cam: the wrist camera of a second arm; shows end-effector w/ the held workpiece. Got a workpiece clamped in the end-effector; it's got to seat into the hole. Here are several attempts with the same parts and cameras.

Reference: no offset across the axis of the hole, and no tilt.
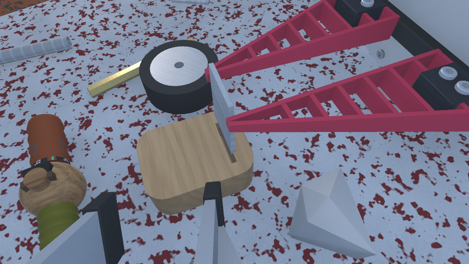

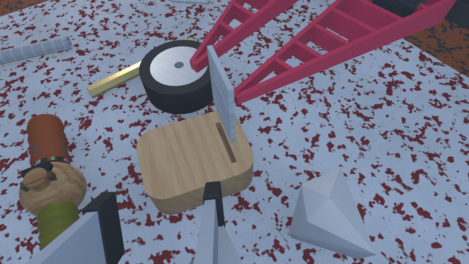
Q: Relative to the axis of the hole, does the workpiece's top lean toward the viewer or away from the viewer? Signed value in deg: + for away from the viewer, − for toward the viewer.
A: 0

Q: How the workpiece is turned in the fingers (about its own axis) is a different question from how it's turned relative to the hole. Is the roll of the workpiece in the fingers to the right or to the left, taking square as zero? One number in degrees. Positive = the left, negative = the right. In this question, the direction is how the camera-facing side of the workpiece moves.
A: 25

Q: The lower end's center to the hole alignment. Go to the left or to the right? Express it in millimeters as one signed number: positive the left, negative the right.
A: 0.2

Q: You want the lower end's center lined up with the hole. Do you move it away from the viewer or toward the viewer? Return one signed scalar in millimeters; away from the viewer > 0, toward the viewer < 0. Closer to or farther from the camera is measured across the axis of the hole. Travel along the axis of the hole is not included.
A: -0.2
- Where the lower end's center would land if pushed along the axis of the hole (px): (225, 141)

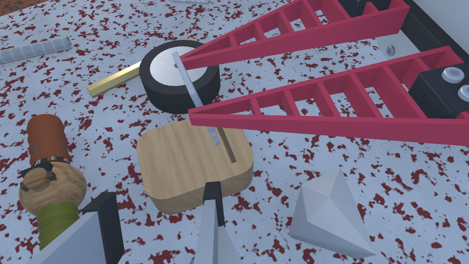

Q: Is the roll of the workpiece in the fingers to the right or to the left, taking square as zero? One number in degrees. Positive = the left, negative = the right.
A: -10

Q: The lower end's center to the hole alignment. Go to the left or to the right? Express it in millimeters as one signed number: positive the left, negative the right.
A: -6.2

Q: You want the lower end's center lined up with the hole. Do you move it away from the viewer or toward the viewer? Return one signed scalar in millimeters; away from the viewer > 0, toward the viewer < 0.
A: 1.7
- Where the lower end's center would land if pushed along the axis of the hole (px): (212, 146)

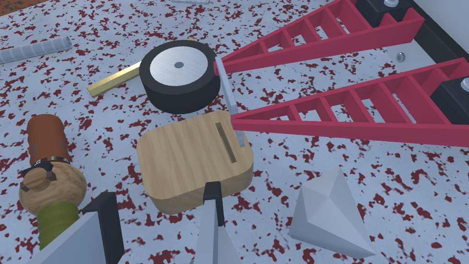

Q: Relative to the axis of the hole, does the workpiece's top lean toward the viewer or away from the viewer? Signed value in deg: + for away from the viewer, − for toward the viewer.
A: -5

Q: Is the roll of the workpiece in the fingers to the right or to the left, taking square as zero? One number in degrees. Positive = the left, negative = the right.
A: 0

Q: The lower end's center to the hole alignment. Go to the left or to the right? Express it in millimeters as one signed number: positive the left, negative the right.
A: 5.2

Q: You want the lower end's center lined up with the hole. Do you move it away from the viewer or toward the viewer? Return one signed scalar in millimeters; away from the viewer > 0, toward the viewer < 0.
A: -1.1
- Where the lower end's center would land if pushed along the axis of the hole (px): (236, 139)
